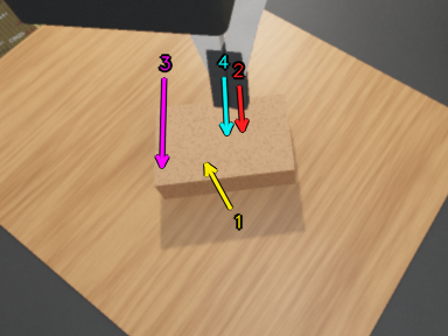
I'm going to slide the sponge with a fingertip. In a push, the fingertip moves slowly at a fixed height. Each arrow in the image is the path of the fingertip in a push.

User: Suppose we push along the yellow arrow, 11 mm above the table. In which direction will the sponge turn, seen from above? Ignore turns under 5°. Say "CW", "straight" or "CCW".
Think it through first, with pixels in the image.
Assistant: The push goes from [230, 207] to [206, 164].
In the image, it goes mostly up.
The center of mass is at [226, 145].
The push's line passes left of the center of mass.
Pushing up, left of the center of mass, turns it clockwise.
Answer: CW
